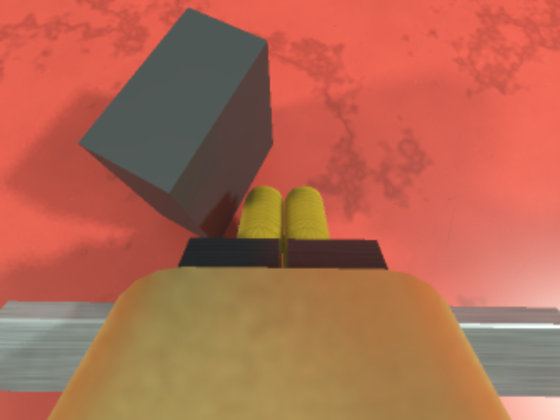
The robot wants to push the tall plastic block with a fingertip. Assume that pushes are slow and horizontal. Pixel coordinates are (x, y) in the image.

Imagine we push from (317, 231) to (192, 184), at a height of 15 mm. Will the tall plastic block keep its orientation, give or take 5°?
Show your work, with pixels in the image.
In the image, it goes mostly left.
The center of mass is at (204, 144). Projected to the push's height, it's at (215, 168).
The push's line passes below the center of mass.
Pushing left, below the center of mass, turns it clockwise.
Answer: No
